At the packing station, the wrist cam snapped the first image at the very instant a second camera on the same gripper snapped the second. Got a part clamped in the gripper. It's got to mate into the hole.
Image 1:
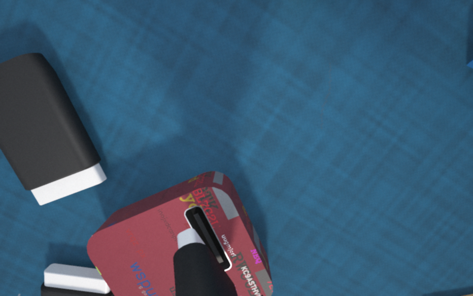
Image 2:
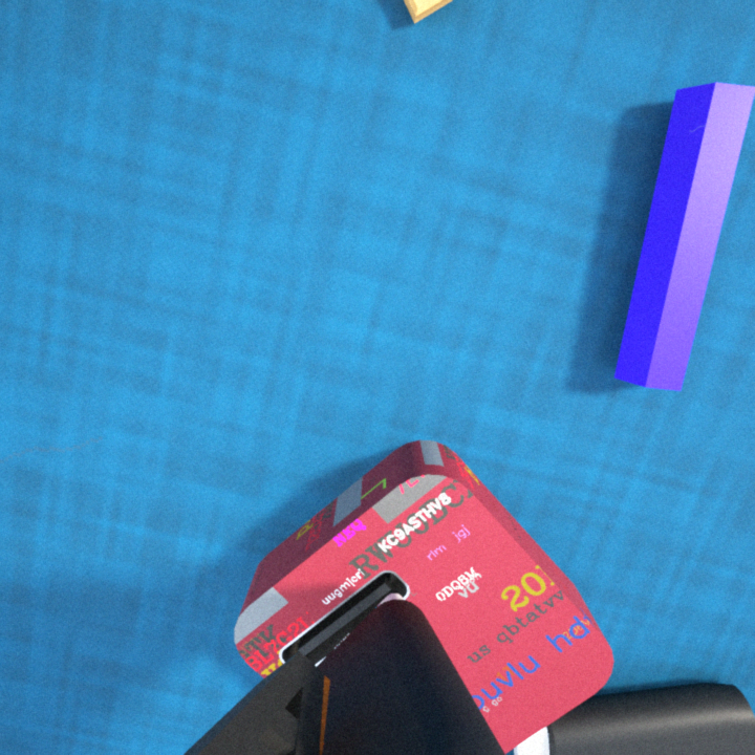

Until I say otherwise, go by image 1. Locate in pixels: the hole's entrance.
x=208, y=240
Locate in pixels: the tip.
x=202, y=255
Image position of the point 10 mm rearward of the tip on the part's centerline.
x=208, y=283
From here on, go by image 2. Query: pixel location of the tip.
x=347, y=658
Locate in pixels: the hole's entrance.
x=343, y=623
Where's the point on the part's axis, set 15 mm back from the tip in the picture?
x=355, y=707
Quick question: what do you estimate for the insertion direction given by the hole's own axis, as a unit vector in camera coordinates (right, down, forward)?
[0.00, -0.24, 0.97]
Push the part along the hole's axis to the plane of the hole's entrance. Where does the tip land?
x=350, y=627
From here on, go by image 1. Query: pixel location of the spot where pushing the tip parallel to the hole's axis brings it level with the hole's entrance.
x=205, y=242
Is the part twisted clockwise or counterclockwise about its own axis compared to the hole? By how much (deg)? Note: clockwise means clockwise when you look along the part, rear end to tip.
0 degrees
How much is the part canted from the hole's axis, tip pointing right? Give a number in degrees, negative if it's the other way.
-17
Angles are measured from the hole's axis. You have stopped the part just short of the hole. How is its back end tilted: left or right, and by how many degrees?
Right, 17°
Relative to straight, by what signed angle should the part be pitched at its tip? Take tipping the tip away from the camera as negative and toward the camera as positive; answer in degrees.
-9°
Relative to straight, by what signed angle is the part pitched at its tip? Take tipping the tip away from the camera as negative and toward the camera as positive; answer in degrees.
+9°
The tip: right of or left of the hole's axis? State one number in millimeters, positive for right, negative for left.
-1.0
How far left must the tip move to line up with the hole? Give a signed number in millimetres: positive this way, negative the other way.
-1.0
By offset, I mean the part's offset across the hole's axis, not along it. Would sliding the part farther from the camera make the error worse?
Yes
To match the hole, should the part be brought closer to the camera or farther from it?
Closer
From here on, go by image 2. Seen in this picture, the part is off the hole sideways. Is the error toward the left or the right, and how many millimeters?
Toward the right, 1.2 mm
